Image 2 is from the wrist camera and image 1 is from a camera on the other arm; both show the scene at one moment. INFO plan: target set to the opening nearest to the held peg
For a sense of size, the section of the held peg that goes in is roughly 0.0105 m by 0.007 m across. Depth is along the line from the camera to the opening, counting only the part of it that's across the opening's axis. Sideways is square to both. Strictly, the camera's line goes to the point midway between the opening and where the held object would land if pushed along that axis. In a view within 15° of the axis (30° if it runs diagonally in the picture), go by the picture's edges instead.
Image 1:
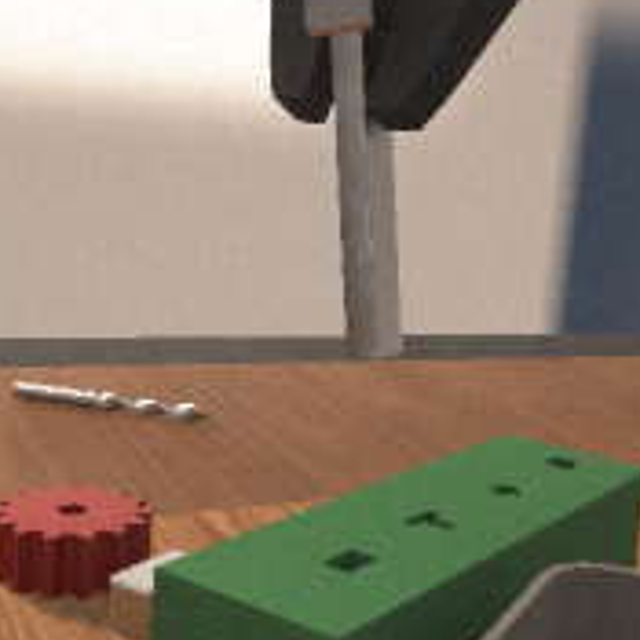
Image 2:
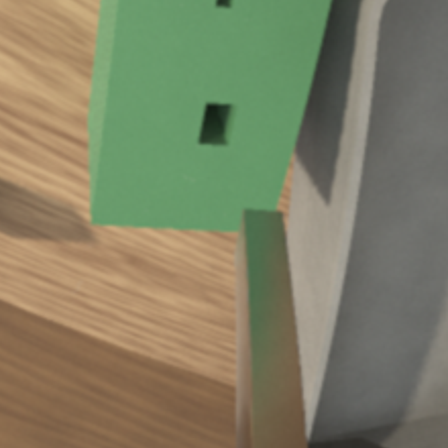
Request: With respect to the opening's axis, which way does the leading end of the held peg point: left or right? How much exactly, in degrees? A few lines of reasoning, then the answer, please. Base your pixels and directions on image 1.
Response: Leading end at (375, 355)
50 mm back along its center line: (362, 102)
If it were straight, that would be at (395, 101)
The difference has a component of 33.4 px left
At about 5.18 px/mm, that's 33.4 / 5.18 = 6.4 mm
Its tail end leans asin(6.4 / 50) = 7° that way, so its leading end points right
Answer: right, 7°
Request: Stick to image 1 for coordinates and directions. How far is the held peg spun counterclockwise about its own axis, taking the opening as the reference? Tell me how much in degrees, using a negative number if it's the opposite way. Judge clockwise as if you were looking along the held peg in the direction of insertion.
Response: 4
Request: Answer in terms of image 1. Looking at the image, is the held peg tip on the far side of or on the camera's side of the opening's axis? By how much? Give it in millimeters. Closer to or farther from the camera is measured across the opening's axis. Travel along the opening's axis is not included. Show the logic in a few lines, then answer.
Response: Image 1: leading end at (375, 355), opening at (350, 561)
Image 2: leading end at (258, 234), opening at (217, 124)
Let g be the gap along the axis, d the offset away from image 1's camera, and s the offset to the right in image 1
s ≈ 1.6 mm
In image 1 it looks 40.9 mm out along the axis: 0.93 g + 0.38 d = 40.9
In image 2 it looks 20.1 mm out along the axis: 0.54 g - 0.83 d - 0.12 s = 20.1
Solving: g = 42.6 mm, d = 3.3 mm
Answer: far side, 3.3 mm
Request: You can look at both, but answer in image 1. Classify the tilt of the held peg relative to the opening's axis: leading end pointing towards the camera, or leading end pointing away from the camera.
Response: towards
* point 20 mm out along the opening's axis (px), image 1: (357, 468)
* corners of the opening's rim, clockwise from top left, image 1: (320, 563), (351, 549), (380, 559), (349, 573)
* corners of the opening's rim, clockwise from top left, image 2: (205, 102), (238, 104), (229, 146), (197, 144)
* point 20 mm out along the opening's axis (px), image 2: (234, 176)
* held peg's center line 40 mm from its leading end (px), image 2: (269, 423)
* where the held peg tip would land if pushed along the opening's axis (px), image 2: (217, 109)
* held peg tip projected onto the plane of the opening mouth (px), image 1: (358, 555)
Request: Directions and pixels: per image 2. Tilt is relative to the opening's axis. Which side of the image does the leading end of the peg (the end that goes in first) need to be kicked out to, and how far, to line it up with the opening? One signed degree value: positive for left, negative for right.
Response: 8°
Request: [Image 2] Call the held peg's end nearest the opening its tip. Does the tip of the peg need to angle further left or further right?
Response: Further left
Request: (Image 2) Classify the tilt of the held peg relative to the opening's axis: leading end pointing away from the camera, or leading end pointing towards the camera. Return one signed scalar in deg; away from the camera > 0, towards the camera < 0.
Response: 4
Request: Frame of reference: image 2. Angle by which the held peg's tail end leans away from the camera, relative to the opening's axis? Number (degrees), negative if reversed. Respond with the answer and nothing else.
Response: -4
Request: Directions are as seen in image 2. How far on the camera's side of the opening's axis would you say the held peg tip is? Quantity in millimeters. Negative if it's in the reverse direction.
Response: 3.8
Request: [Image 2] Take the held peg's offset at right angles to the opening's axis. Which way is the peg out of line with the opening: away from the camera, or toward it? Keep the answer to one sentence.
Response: It is out of line toward the camera.
